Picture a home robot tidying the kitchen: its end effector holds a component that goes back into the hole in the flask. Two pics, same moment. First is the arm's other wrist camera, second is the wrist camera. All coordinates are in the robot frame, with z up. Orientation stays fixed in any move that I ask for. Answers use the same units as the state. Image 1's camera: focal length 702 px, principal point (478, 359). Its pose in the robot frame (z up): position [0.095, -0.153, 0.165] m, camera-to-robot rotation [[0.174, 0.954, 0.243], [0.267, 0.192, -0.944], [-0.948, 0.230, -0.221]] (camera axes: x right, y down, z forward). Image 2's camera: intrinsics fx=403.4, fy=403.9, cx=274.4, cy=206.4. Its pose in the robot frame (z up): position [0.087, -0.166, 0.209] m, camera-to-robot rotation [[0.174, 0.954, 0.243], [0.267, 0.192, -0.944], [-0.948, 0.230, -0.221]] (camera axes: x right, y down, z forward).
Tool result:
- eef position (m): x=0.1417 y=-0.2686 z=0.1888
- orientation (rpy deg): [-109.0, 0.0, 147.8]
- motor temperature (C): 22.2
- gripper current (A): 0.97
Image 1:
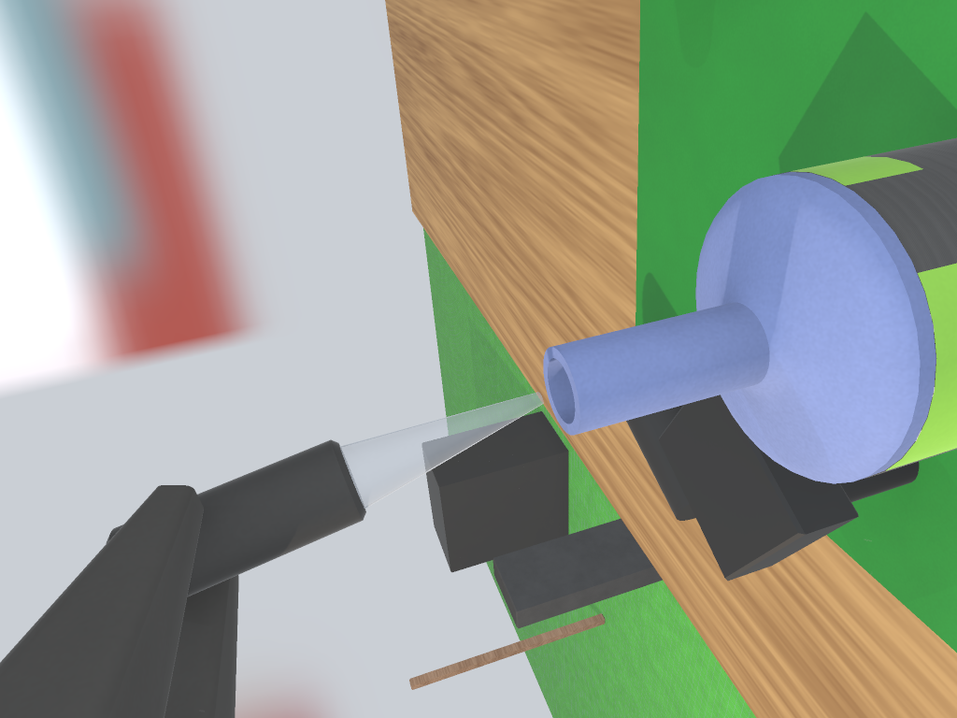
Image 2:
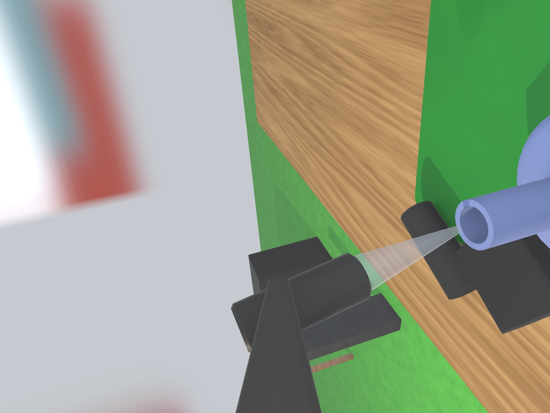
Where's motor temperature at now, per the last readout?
22.2 C

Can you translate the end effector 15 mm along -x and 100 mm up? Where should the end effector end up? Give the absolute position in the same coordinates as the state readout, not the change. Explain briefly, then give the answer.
Now at x=0.1417 y=-0.2686 z=0.1888
Move by x=-0.0150 y=0.0000 z=0.1000
x: 0.1417 - 0.0150 = 0.1267
y: -0.2686 + 0.0000 = -0.2686
z: 0.1888 + 0.1000 = 0.2888
Final answer: x=0.1267 y=-0.2686 z=0.2888
